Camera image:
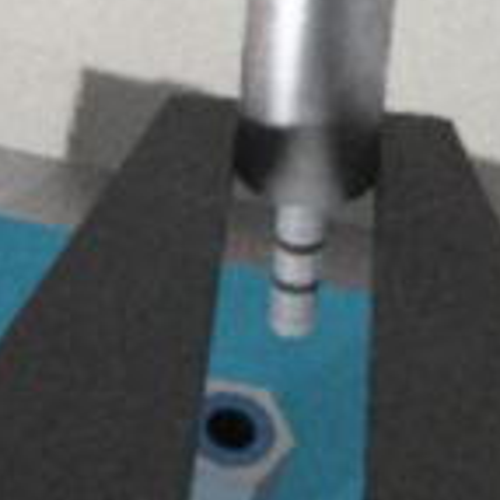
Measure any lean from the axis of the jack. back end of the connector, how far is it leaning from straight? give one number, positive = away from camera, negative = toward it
+14°
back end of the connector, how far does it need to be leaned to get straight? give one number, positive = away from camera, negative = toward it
-14°
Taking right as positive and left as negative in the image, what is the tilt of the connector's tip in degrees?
12°
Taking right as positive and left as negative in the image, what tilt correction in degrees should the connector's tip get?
-12°
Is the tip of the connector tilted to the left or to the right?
The tip is tilted to the right.
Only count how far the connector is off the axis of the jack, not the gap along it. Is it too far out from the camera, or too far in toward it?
Too far out from the camera, 2.3 mm.
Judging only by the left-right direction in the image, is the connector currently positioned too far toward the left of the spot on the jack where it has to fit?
No
